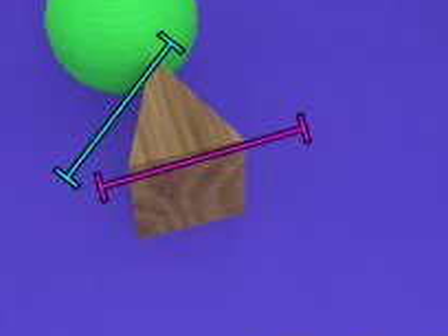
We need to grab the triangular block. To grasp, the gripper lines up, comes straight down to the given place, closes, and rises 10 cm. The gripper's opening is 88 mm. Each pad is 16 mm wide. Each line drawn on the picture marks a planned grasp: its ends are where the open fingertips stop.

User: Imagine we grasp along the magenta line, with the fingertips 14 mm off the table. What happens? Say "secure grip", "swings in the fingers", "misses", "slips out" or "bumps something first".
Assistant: secure grip
